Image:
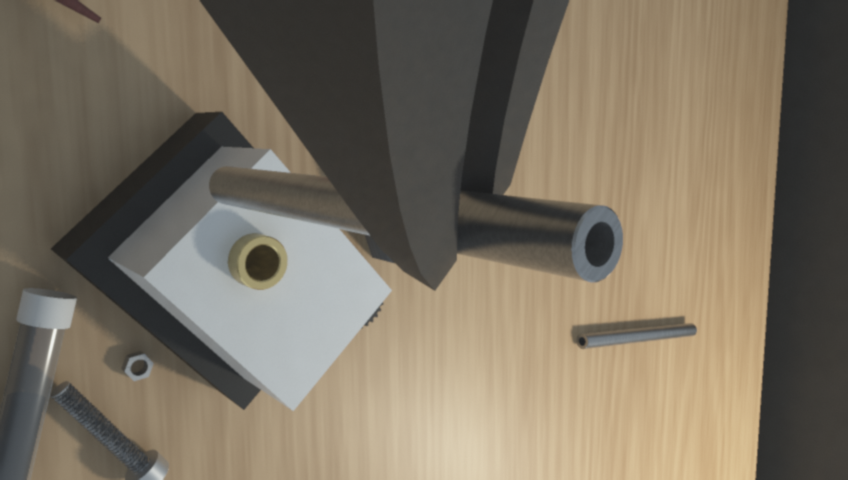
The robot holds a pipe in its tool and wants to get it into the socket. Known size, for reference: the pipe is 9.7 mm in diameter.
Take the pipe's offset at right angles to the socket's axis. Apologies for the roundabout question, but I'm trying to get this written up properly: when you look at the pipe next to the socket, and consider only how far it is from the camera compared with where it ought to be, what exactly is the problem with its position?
It's too close to the camera
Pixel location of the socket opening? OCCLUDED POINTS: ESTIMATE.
(263, 263)
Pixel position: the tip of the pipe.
(227, 185)
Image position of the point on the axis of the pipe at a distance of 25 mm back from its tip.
(270, 192)
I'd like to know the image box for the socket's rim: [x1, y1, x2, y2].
[246, 245, 279, 281]
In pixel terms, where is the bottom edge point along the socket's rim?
(258, 280)
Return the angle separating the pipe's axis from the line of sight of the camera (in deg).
22
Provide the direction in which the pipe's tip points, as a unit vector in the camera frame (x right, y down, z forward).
[-0.61, -0.12, 0.78]
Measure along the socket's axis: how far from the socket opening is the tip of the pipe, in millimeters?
35.7 mm
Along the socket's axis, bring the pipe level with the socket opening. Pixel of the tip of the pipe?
(180, 177)
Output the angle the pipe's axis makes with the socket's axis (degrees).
0
